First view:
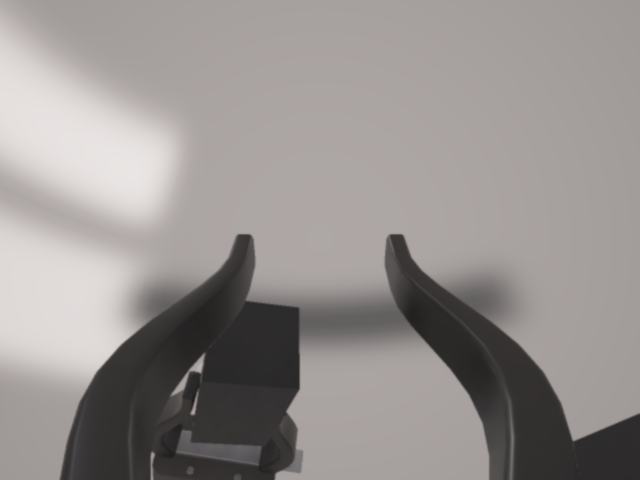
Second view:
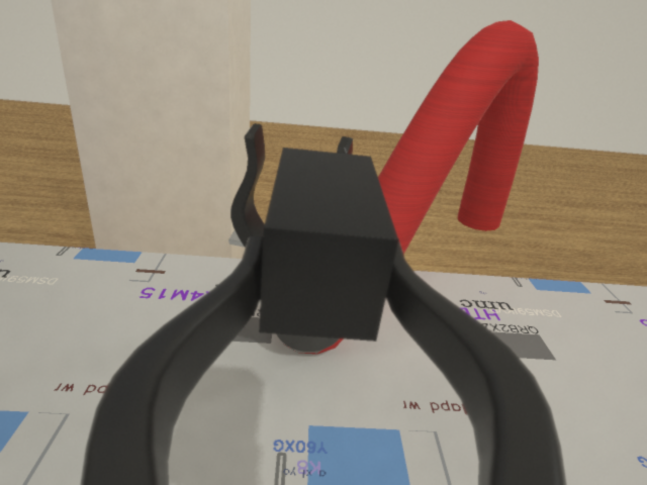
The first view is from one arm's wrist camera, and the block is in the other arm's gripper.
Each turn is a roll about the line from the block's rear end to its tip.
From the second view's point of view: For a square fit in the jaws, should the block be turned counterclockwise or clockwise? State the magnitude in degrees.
counterclockwise, 6 deg

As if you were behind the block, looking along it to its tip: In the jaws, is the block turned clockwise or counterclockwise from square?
clockwise

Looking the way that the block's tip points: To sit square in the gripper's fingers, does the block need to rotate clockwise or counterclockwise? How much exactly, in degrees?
counterclockwise, 6 deg
